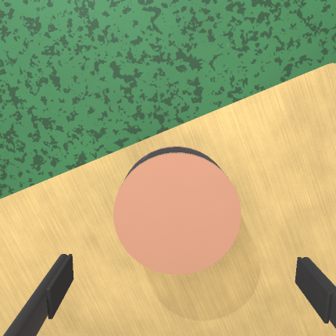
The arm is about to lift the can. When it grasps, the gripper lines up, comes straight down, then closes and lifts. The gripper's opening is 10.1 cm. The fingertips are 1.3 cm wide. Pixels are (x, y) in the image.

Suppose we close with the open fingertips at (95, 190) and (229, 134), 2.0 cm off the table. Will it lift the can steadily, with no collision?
No.
